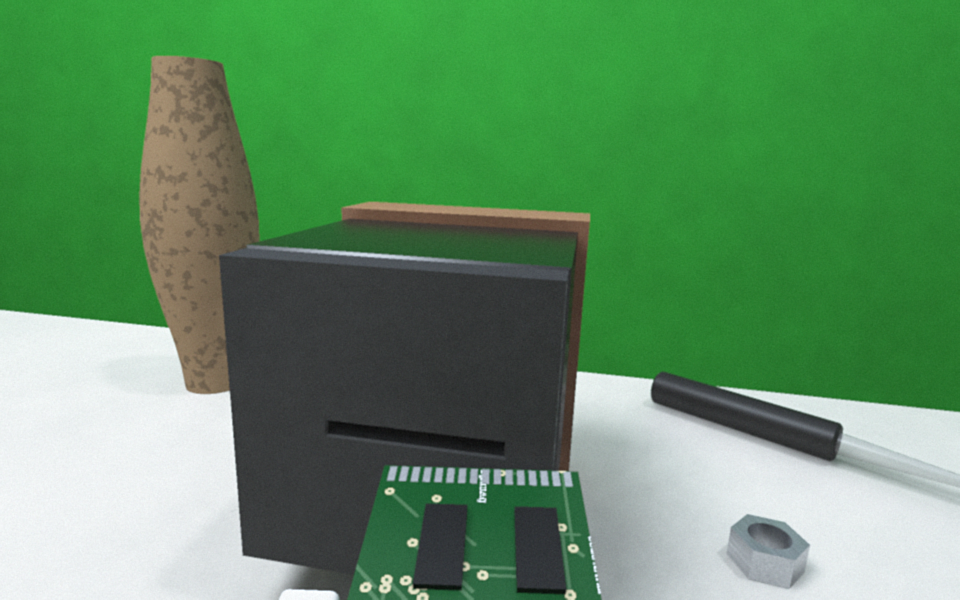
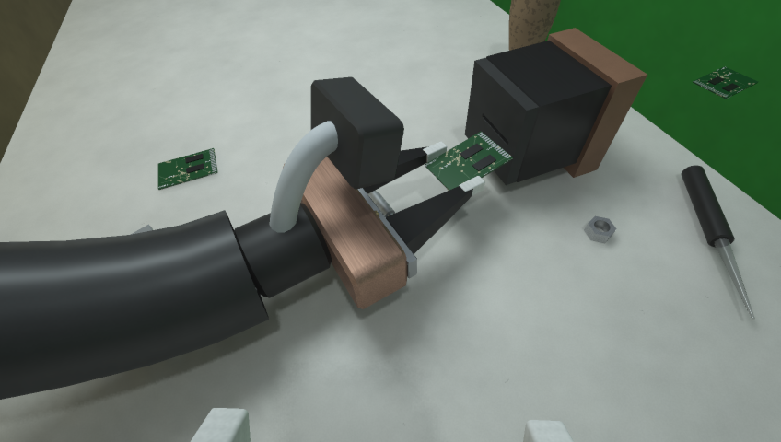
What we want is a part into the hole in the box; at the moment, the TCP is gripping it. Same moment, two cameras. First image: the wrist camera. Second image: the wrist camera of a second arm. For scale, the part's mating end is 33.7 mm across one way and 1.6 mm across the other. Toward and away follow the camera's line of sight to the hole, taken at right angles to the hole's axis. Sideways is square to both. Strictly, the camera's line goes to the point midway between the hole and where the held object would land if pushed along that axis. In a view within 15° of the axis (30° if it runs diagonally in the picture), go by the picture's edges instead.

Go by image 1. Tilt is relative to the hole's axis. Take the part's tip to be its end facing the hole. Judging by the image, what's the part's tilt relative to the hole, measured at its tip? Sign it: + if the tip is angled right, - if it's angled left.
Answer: -12°
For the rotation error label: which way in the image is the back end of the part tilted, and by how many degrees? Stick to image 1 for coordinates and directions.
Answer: Right, 12°
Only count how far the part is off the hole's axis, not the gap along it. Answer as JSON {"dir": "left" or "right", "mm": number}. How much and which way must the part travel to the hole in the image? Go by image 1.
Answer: {"dir": "left", "mm": 14}
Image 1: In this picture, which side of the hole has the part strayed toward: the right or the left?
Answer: It has strayed toward the right.
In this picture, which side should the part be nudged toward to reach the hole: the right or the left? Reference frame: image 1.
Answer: It should be nudged toward the left.
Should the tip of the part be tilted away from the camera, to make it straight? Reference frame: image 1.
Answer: Yes
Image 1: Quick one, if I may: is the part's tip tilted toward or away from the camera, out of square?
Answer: Toward
